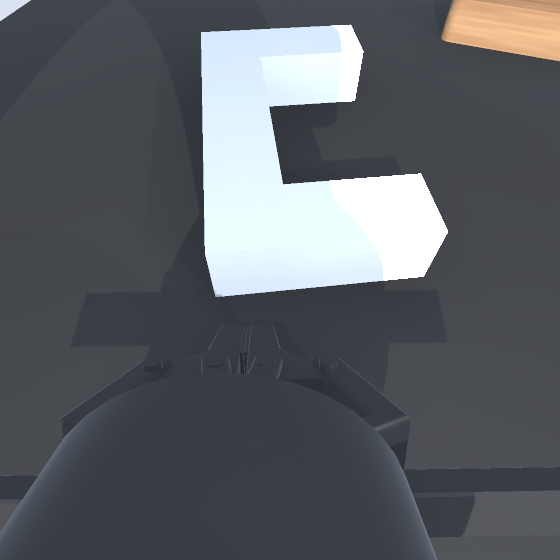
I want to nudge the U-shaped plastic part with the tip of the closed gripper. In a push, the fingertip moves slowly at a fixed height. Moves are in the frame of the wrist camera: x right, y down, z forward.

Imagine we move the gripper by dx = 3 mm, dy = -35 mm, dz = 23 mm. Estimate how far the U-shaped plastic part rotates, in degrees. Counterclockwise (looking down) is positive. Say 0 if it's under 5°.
0
